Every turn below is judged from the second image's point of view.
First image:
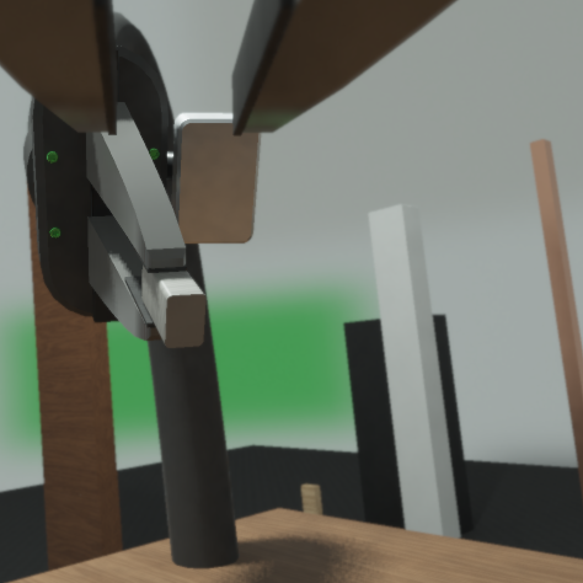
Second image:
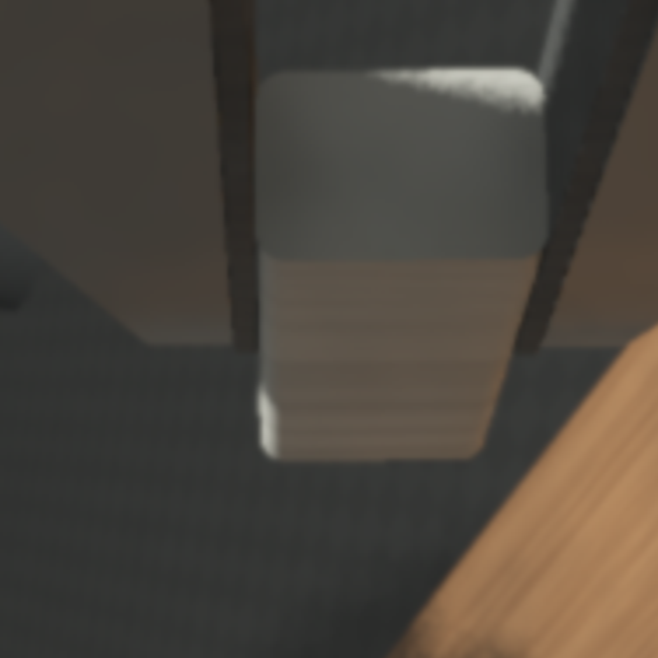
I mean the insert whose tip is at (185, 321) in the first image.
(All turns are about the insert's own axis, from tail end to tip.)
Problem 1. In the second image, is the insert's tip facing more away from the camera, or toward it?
away
